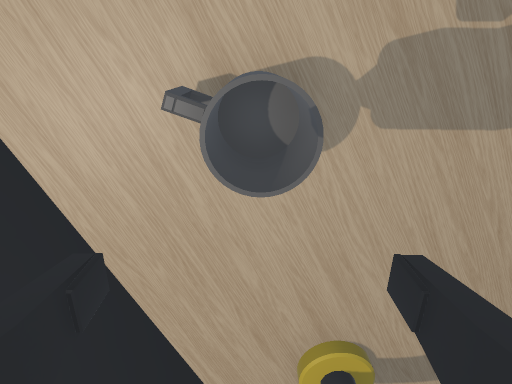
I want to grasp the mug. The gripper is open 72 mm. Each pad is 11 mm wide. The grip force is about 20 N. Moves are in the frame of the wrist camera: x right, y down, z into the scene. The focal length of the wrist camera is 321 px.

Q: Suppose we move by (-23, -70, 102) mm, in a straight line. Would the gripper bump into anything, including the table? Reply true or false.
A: false

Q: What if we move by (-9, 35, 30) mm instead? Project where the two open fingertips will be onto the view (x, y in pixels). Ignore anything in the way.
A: (120, 352) and (327, 351)

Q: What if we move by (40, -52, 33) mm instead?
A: (261, 102) and (461, 104)

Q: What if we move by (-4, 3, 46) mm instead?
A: (149, 249) and (331, 250)
